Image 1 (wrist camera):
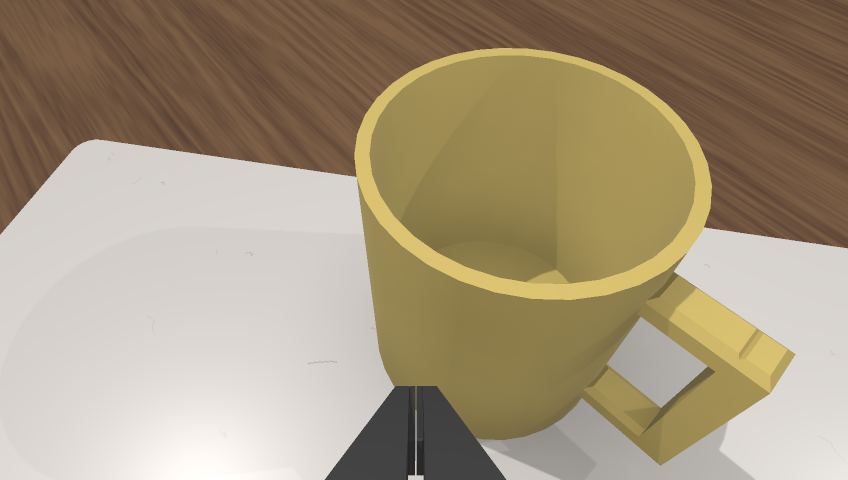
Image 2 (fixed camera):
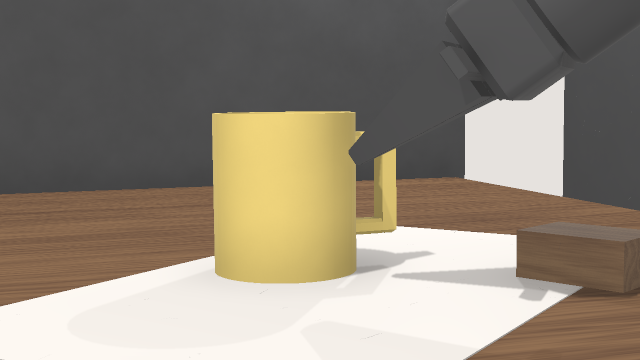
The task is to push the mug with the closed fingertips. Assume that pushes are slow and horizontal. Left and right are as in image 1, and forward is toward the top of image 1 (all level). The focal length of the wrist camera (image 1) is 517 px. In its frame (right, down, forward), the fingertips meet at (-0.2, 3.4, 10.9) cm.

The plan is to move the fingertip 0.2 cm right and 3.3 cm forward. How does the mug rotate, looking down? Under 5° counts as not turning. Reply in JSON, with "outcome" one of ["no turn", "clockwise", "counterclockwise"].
{"outcome": "clockwise"}
